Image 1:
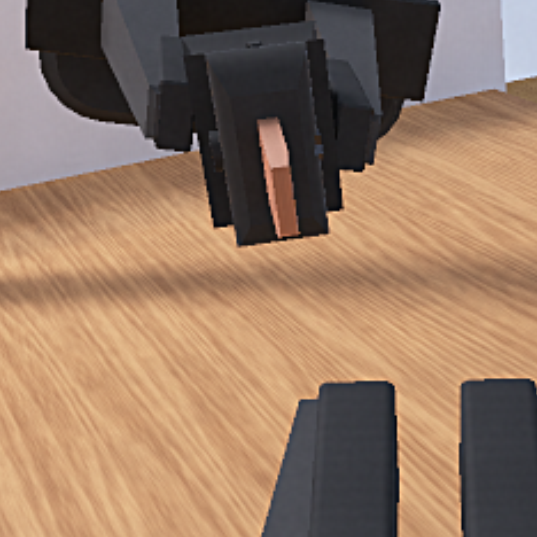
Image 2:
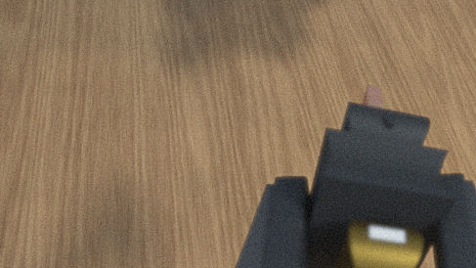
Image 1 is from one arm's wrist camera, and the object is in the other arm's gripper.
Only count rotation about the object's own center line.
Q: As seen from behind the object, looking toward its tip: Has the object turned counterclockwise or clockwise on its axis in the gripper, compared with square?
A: clockwise
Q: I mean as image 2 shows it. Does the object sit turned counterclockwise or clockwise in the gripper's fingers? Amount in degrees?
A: 15° clockwise
